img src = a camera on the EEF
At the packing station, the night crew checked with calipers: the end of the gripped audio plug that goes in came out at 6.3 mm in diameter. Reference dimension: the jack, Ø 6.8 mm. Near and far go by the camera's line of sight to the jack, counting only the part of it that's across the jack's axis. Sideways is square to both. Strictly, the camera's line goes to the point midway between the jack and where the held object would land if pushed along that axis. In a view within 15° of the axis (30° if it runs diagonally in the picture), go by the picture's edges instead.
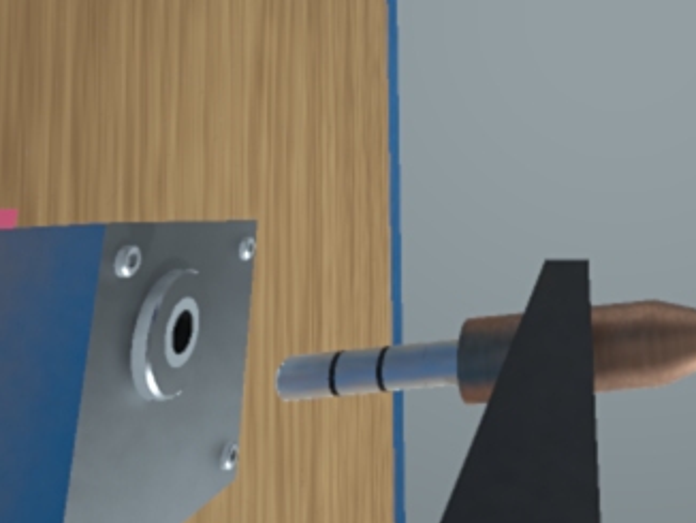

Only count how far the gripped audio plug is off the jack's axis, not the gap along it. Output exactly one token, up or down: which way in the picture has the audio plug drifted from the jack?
down

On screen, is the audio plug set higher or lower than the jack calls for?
lower

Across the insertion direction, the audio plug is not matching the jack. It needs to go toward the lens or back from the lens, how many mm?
Back from the lens, 2.8 mm.

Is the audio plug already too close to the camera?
Yes

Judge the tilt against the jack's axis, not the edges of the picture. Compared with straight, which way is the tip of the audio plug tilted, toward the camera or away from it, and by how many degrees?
Away from the camera, 10°
